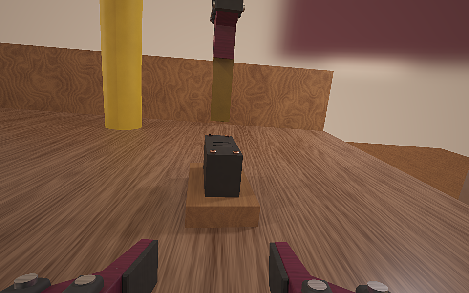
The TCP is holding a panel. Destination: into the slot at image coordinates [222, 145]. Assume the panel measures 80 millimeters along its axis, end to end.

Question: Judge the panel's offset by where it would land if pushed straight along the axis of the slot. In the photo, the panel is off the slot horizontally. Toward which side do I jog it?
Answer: The right side
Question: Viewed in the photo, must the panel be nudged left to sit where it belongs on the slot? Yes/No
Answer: No
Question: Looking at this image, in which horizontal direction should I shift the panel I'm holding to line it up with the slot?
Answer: To the right.
